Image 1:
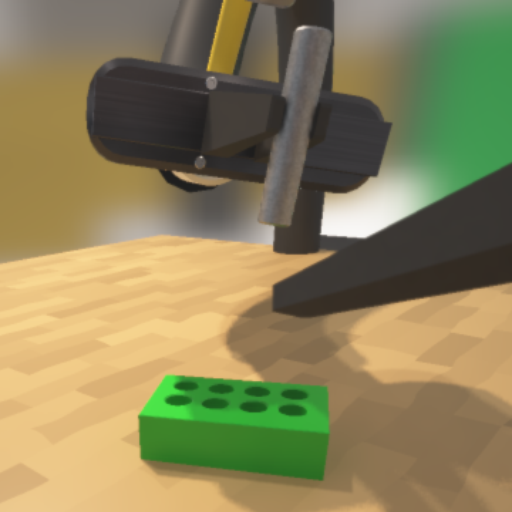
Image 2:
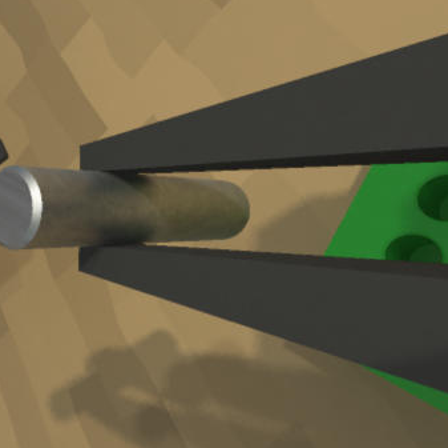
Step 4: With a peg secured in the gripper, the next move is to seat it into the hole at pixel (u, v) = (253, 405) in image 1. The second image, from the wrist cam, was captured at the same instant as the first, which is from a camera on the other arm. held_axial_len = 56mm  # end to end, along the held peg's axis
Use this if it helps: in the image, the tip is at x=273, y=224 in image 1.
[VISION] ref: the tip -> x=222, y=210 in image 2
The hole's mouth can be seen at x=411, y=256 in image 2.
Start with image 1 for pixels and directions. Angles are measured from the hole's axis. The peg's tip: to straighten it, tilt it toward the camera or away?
Away, by 3°.

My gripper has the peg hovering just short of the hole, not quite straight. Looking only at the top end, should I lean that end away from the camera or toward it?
Toward the camera.

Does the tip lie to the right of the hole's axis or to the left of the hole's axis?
Right

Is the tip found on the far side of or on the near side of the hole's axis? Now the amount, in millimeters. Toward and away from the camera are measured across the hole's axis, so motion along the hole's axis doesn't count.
Near side, 9.8 mm

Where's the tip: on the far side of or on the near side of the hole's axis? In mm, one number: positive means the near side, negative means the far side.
9.8

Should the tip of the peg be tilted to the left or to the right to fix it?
The tip should be tilted to the right.

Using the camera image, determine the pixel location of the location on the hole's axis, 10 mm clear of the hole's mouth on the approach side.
x=254, y=385

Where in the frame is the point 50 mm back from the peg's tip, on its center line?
x=308, y=55

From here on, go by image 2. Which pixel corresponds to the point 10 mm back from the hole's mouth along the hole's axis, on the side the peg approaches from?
x=398, y=252

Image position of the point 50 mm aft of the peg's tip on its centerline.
x=40, y=207

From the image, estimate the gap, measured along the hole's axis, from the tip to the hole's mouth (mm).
76.2 mm

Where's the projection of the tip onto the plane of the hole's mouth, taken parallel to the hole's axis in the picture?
x=365, y=254

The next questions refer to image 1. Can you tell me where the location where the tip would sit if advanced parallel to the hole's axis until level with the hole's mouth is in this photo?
x=260, y=416

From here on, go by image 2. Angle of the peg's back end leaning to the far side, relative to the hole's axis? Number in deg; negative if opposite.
-3
